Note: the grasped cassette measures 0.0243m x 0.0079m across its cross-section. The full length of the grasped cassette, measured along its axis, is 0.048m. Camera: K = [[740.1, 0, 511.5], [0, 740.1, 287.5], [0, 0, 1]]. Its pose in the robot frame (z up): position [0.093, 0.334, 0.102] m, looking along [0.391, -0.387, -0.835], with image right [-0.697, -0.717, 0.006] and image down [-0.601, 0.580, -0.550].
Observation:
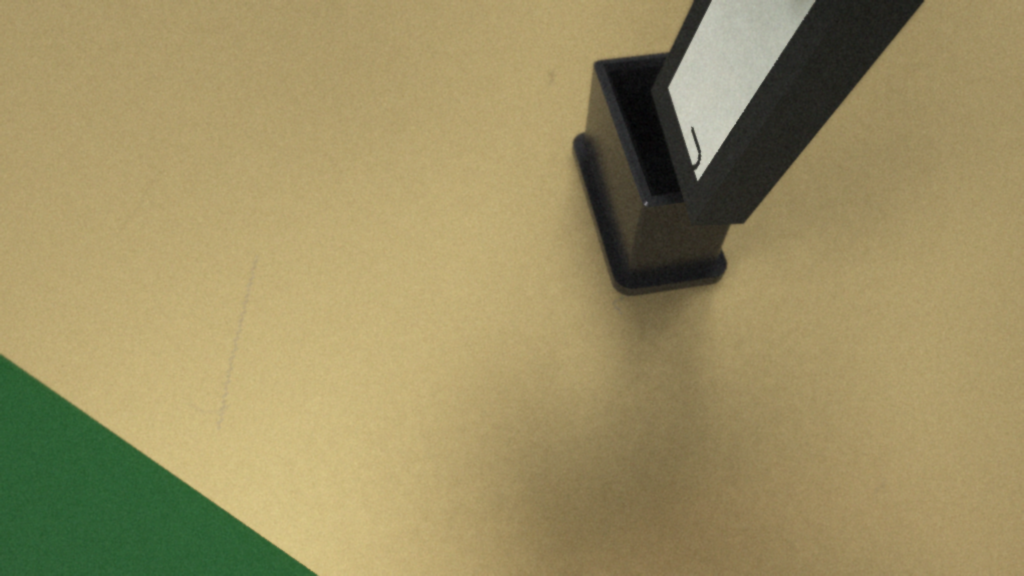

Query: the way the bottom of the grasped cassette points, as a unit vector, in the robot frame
[0.18, 0.06, -0.98]
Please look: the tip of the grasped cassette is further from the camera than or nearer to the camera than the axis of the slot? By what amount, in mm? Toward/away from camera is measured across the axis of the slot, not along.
Nearer, 8 mm
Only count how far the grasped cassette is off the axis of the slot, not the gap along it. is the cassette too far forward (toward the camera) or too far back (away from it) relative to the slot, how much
too far forward, 8 mm
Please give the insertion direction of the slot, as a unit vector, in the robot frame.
[0.00, 0.00, -1.00]
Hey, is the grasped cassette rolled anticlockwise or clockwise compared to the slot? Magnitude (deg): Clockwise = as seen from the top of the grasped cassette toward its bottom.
Clockwise, 1°
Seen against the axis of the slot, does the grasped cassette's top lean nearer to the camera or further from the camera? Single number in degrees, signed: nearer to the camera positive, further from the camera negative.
2
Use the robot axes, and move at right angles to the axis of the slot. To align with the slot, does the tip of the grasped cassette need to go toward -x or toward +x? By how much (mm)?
+x, 9 mm
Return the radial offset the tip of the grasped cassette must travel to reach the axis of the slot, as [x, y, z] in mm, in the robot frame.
[8.6, -4.1, 0.0]
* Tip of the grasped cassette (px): (695, 154)
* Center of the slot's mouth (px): (664, 120)
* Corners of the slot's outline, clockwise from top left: (609, 67), (672, 59), (726, 181), (656, 191)
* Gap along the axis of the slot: 2 mm
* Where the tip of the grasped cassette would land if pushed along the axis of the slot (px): (692, 164)
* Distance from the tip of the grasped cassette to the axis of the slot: 10 mm
